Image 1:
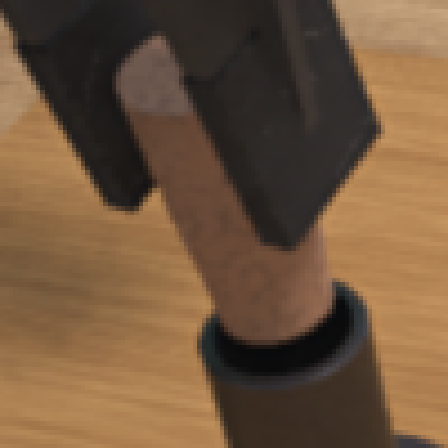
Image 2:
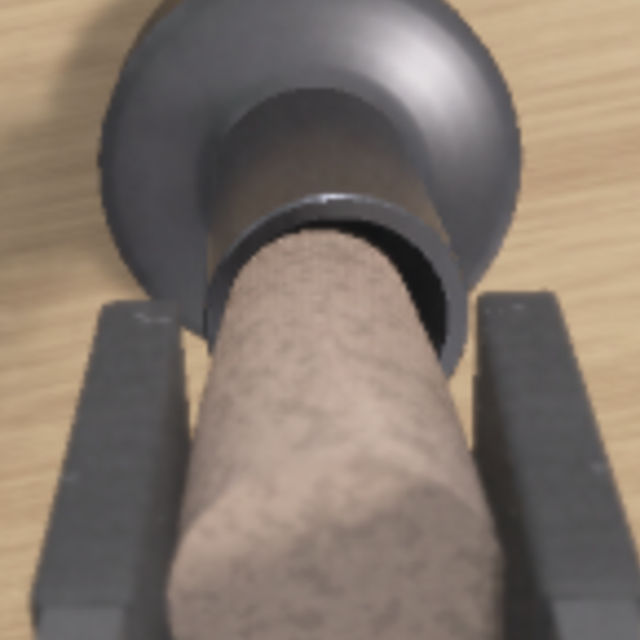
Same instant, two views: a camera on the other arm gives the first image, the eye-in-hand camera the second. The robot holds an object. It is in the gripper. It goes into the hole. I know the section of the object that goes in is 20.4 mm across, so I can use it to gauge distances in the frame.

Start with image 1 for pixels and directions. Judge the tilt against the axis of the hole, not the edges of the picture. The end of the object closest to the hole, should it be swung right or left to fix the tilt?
It should be swung left.
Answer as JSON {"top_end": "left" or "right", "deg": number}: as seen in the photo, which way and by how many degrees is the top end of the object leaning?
{"top_end": "left", "deg": 3}
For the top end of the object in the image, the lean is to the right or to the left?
left
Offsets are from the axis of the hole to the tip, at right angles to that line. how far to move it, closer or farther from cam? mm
closer, 3 mm
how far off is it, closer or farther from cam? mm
farther, 3 mm
